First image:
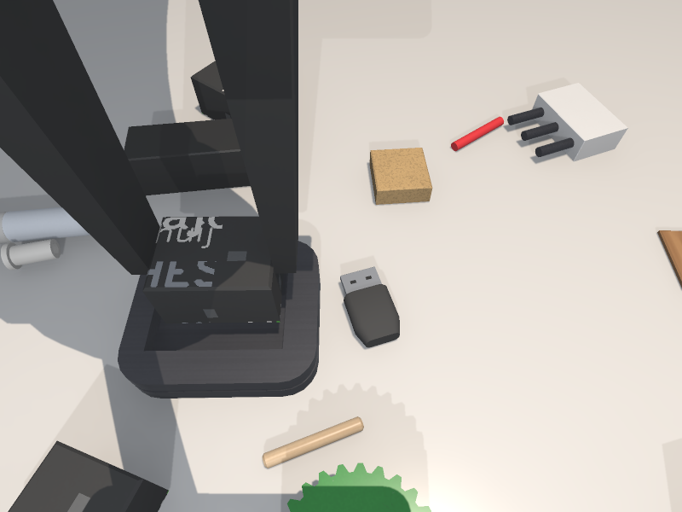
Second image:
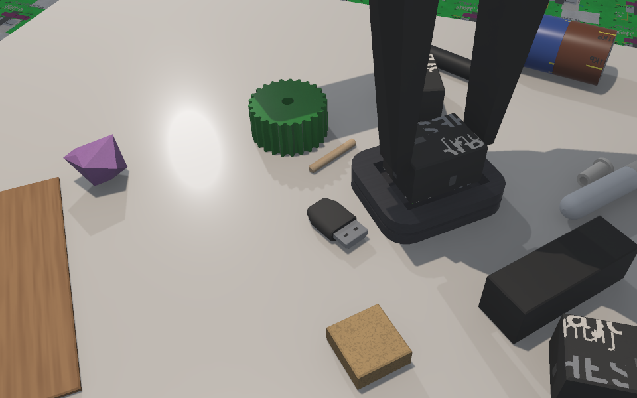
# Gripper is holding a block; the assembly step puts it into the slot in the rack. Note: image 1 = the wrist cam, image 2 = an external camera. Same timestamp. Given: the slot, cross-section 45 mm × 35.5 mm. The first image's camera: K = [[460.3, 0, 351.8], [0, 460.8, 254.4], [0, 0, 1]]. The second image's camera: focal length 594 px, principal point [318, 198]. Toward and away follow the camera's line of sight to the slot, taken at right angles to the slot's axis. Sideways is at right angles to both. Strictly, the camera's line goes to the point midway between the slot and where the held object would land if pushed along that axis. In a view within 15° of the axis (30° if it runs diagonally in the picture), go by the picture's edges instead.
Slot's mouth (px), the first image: [221, 301]
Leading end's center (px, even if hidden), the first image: [229, 287]
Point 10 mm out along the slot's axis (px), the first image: [214, 287]
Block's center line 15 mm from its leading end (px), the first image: [219, 263]
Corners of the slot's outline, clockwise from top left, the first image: [166, 260], [289, 258], [282, 349], [143, 350]
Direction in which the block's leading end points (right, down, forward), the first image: [-0.01, 0.57, 0.82]
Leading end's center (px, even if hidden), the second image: [430, 175]
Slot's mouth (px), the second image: [430, 172]
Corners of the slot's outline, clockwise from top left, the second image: [373, 163], [450, 139], [490, 181], [408, 210]
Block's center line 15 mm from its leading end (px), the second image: [434, 151]
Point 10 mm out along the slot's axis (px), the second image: [432, 157]
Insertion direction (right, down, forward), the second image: [0.03, 0.70, 0.71]
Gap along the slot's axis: 0.0028 m
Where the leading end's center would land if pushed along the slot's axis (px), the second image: [429, 179]
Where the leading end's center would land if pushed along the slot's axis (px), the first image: [230, 291]

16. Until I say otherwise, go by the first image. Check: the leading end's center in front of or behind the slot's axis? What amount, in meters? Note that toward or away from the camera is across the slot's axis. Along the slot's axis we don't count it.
Behind, 0.0024 m

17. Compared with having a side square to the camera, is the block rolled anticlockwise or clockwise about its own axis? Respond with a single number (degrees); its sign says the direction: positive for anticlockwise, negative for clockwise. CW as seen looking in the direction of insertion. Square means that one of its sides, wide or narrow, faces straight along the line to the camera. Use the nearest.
-25.9

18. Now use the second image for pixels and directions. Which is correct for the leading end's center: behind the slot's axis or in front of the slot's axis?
In front

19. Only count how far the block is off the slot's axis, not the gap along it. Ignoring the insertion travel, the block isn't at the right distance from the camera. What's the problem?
It's too close to the camera.
